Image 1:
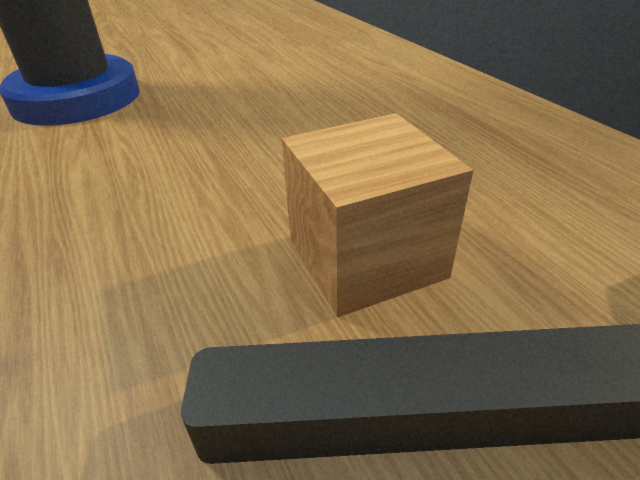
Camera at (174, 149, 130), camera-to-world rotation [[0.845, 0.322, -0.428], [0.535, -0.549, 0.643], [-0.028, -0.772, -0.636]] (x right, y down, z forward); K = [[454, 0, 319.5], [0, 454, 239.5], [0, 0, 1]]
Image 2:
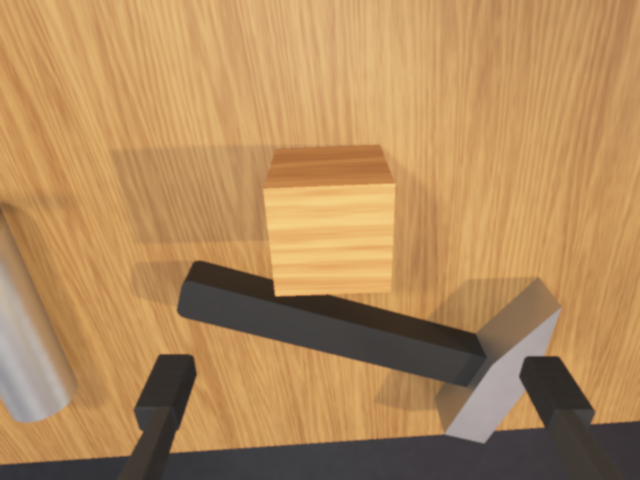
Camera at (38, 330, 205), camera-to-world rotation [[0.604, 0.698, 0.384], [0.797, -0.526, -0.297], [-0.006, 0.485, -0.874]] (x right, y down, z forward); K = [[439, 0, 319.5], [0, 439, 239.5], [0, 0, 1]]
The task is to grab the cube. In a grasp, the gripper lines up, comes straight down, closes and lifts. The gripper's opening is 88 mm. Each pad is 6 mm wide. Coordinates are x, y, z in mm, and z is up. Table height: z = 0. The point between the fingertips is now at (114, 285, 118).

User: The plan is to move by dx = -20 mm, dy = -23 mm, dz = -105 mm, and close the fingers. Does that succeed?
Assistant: No.

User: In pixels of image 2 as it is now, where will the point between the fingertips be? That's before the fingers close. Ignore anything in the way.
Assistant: (279, 201)

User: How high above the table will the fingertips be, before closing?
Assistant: 13 mm

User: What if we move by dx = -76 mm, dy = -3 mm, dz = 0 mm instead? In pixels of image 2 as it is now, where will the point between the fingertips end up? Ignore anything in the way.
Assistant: (135, 158)

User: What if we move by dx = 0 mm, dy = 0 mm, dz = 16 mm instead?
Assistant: (362, 413)

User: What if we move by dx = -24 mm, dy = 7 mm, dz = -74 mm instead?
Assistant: (324, 182)

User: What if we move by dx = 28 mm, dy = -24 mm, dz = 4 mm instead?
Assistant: (348, 463)
